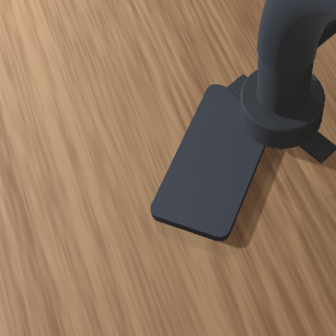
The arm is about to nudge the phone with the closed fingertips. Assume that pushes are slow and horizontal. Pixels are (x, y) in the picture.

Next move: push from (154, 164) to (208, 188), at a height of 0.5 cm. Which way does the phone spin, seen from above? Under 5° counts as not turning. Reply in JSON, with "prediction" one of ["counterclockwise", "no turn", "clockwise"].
{"prediction": "counterclockwise"}
